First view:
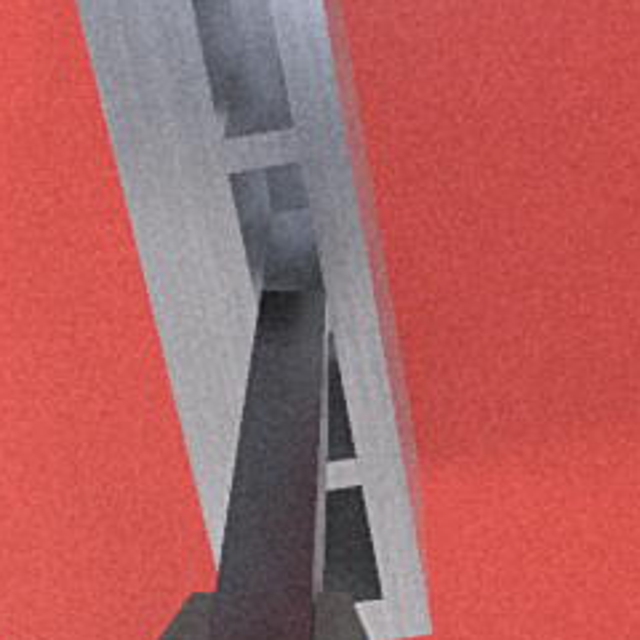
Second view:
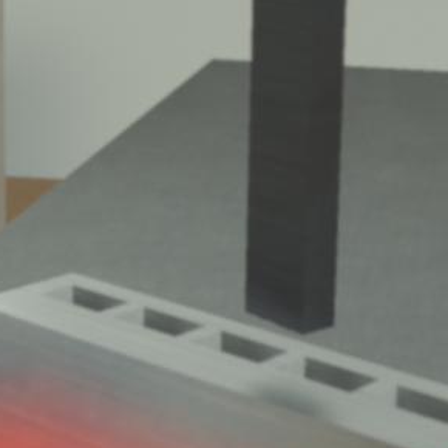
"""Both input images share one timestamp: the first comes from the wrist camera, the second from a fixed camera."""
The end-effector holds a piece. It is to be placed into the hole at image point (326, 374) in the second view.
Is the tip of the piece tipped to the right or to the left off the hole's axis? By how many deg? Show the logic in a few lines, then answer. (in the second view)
Tip at [288, 320]
50 mm back along its center line: [297, 54]
If it were straight, that would be at [297, 54]
The difference has a component of 0.0 px to the left
At about 5.6 px/mm, that's 0.0 / 5.6 = 0.0 mm
Its rear end leans asin(0.0 / 50) = 0° that way
So: 0°
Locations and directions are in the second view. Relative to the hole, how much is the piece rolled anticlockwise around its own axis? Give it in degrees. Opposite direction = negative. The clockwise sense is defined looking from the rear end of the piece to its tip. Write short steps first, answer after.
Across its tip, its midline runs from [272, 324] to [304, 315]
Matched to the hole, that would run from [275, 325] to [302, 315]
So it's rolled about 10° clockwise
So: -10
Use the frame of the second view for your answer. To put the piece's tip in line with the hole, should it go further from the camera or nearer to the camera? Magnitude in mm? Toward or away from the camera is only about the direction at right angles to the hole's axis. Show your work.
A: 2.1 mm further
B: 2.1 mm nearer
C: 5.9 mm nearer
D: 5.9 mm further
The second view: tip at [288, 320], hole at [326, 374]
The first view: tip at [295, 356], hole at [311, 401]
Let g be the gap along the axis, d the offset away from the second view's camera, and s the offset to the right in the second view
s ≈ -7.3 mm
In the second view it looks 9.7 mm out along the axis: 0.93 g + 0.36 d + 0.01 s = 9.7
In the first view it looks -5.2 mm out along the axis: 0.39 g - 0.73 d + 0.56 s = -5.2
Solving: g = 8.2 mm, d = 5.9 mm
So: C
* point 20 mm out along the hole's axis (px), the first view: [307, 468]
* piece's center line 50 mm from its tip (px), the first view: [278, 553]
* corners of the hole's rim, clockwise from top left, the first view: [264, 342], [332, 331], [356, 458], [290, 468]
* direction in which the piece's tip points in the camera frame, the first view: [-0.01, -0.51, 0.86]
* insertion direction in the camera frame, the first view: [-0.01, -0.51, 0.86]
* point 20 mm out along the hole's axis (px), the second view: [330, 269]
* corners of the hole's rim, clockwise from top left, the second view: [274, 368], [305, 356], [379, 379], [350, 393]
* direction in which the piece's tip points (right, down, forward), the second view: [-0.05, 0.98, 0.19]
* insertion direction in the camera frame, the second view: [-0.05, 0.98, 0.19]
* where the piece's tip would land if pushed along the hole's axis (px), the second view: [287, 361]
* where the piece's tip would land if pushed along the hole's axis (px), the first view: [297, 332]
